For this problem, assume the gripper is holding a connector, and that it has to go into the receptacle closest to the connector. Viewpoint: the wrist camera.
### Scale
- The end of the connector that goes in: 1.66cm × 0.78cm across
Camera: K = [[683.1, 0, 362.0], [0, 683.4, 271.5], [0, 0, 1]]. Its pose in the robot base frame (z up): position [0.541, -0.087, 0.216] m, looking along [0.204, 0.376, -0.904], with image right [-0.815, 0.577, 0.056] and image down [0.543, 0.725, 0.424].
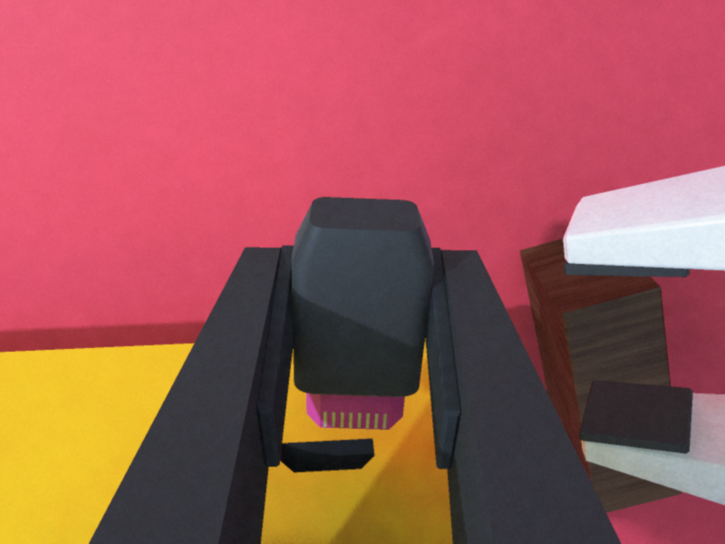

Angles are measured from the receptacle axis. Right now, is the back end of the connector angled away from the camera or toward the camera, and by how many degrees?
Toward the camera, 9 degrees
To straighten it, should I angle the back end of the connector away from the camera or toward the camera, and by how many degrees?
Away from the camera, 9 degrees
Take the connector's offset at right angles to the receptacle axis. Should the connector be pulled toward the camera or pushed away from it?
pushed
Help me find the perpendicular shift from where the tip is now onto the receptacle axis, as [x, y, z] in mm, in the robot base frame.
[4.2, -2.9, -0.9]
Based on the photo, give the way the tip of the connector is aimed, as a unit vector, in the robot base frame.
[0.60, 0.79, -0.15]
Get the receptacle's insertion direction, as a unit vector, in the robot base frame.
[0.56, 0.83, 0.00]
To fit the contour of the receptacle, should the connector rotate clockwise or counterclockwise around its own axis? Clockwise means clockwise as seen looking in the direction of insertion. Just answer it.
Counterclockwise
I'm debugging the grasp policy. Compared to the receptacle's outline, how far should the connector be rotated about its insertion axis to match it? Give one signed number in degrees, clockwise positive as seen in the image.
-3°
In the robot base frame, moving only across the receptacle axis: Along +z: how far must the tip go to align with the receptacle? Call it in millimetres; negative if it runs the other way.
-0.9
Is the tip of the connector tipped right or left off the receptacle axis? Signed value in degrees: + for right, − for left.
-3
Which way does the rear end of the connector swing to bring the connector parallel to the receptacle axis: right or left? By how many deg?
3 degrees left
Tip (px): [354, 412]
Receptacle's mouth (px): [327, 455]
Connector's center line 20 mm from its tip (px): [359, 321]
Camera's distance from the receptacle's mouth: 12.8 cm
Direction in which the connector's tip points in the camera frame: [-0.04, 0.83, 0.56]
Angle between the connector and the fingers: 97 degrees
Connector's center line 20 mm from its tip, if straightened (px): [351, 311]
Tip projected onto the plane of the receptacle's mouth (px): [356, 457]
